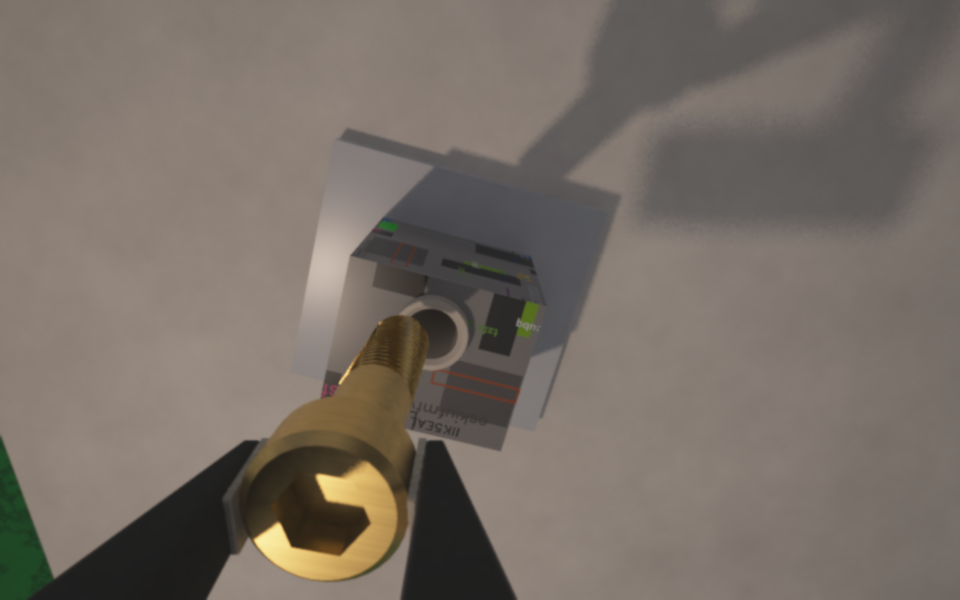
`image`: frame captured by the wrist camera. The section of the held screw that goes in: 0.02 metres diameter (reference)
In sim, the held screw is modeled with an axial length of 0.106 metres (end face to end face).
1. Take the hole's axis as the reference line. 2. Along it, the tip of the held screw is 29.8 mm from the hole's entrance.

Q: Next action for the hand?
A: Tilt the held screw's tail end 4° to the far side, pivoting on its tip. Move the held screw 10 mm right and 7 mm to the far side. Then guide it straight in.
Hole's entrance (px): (430, 336)
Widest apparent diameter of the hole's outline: 54 px
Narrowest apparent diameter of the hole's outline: 50 px
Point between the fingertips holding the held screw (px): (346, 462)
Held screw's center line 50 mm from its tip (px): (375, 396)
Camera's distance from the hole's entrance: 24.5 cm
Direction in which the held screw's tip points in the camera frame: [0.01, -0.25, 0.97]
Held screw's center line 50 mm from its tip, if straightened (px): (377, 409)
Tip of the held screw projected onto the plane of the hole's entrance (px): (410, 313)
